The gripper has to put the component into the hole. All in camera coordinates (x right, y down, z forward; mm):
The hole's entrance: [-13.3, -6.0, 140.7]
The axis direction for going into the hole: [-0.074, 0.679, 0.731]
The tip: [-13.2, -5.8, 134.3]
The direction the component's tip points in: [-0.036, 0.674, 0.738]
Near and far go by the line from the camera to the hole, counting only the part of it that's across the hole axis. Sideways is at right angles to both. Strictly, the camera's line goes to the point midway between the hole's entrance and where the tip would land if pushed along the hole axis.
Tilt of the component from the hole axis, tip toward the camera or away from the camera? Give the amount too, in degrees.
0°
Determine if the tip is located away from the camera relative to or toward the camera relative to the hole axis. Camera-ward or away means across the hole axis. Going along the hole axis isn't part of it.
Toward
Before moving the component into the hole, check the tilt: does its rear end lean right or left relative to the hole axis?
Left
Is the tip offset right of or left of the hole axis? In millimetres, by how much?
Left, 0.6 mm
